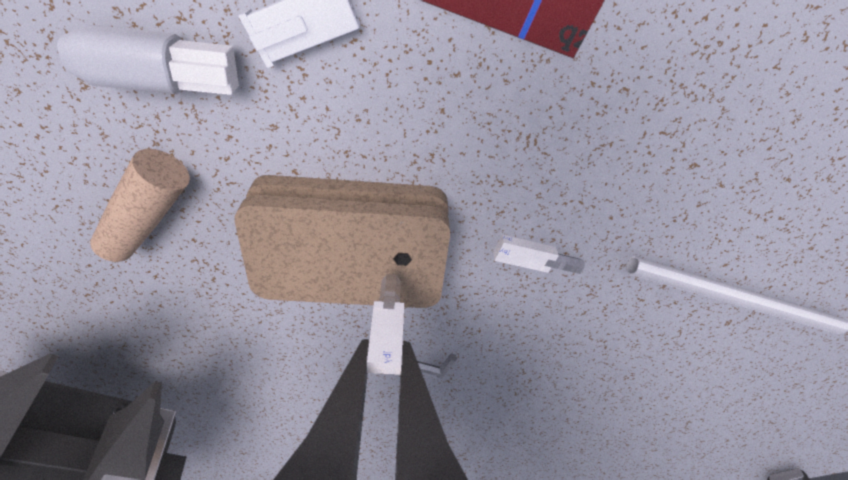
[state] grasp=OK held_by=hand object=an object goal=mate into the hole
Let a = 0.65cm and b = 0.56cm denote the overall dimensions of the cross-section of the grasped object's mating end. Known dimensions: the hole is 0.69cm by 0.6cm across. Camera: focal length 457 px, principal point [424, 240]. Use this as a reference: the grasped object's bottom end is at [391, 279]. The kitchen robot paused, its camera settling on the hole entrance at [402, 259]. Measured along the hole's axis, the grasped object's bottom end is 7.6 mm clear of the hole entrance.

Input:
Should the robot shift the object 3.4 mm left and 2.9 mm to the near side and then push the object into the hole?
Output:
No. That move goes the wrong way. Move the object 3.4 mm right and 2.9 mm to the near side. Then push it straight in.

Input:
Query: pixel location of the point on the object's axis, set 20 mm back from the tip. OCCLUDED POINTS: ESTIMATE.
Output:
[387, 325]

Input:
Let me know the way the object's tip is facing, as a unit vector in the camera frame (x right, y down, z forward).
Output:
[0.00, -0.63, 0.78]

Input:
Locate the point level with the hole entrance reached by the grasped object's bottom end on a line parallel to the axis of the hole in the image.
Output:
[392, 264]

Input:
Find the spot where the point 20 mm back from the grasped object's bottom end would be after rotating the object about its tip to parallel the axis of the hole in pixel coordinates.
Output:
[387, 325]

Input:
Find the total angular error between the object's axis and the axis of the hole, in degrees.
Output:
0.1
